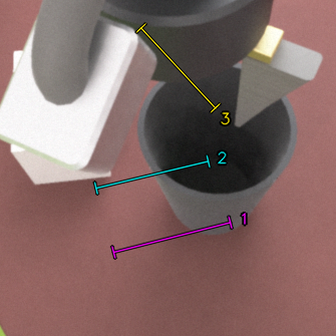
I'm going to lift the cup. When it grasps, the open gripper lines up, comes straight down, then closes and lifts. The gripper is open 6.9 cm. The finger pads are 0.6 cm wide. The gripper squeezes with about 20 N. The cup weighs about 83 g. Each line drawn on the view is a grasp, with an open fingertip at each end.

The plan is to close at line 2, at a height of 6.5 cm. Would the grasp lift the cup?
Yes
